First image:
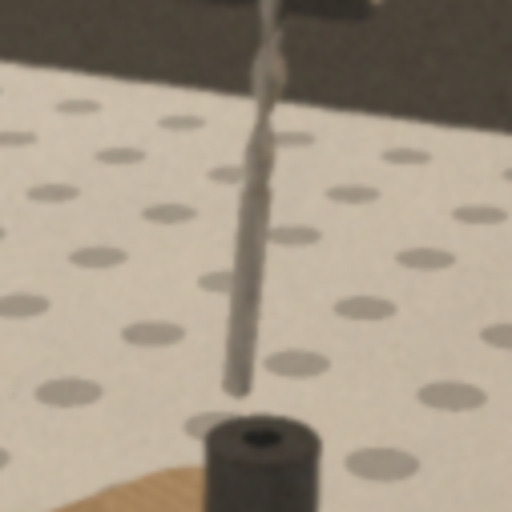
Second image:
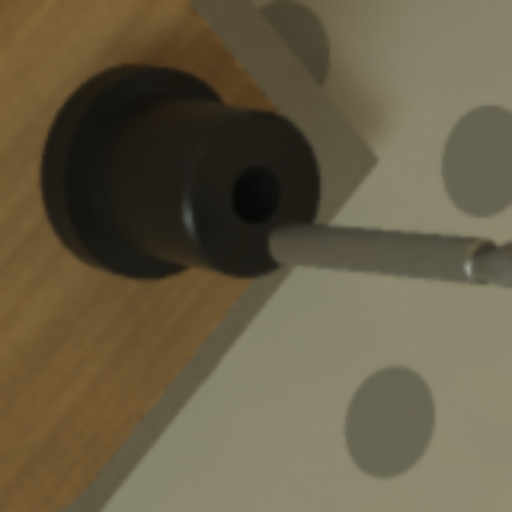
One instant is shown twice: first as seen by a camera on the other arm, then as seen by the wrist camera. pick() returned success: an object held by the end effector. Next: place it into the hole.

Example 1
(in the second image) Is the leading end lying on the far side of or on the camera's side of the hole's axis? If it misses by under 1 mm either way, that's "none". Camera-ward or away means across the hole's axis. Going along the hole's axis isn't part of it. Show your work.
The second image: leading end at (283, 242), hole at (256, 195)
The first image: leading end at (236, 392), hole at (262, 438)
Let g be the gap along the axis, d the offset away from the second image's camera, and s the offset downward in the second image
s ≈ 2.9 mm
In the second image it looks 2.6 mm out along the axis: 0.59 g + 0.8 d - 0.01 s = 2.6
In the first image it looks 4.6 mm out along the axis: 0.9 g - 0.42 d + 0.12 s = 4.6
Solving: g = 4.7 mm, d = -0.1 mm
Answer: none
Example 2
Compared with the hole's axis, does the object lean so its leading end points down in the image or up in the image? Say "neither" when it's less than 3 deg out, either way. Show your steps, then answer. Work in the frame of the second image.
Leading end at (283, 242)
20 mm back along its center line: (468, 260)
If it were straight, that would be at (466, 284)
The difference has a component of 24.5 px up in the image
At about 15.48 px/mm, that's 24.5 / 15.48 = 1.6 mm
Its rear end leans asin(1.6 / 20) = 5° that way, so its leading end points down in the image
Answer: Down
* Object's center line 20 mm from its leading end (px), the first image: (255, 203)
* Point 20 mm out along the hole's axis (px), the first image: (266, 252)
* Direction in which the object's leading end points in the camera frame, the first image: [-0.06, 0.83, 0.55]
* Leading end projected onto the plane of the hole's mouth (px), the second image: (245, 234)
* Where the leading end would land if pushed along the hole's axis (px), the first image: (236, 433)
